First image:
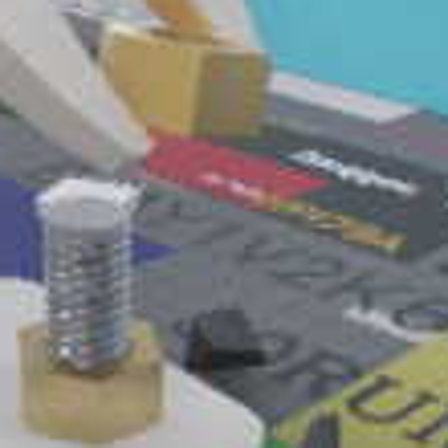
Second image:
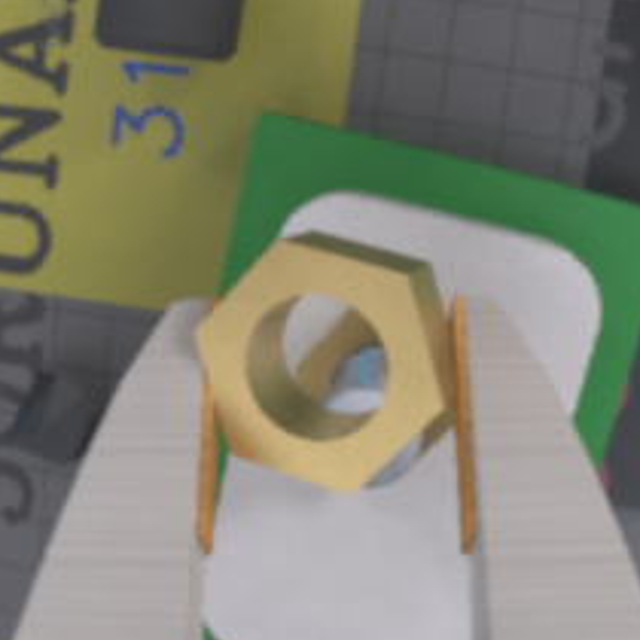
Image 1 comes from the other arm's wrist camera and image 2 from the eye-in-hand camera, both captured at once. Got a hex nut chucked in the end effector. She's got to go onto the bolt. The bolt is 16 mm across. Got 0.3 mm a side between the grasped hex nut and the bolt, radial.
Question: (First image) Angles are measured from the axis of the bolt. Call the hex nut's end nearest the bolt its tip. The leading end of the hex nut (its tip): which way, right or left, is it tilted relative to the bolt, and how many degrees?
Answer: Left, 7.2°
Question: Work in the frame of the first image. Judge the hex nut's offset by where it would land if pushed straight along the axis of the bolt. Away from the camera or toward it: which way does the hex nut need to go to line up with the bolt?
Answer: away
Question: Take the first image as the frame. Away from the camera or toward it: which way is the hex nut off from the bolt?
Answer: toward
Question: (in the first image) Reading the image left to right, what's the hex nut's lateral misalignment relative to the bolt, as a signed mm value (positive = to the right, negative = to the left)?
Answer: +14.4 mm
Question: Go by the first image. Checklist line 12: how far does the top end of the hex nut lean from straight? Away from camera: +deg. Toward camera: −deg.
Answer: 7.1°
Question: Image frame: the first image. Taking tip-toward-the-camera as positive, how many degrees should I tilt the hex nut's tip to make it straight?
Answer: -7.1 degrees
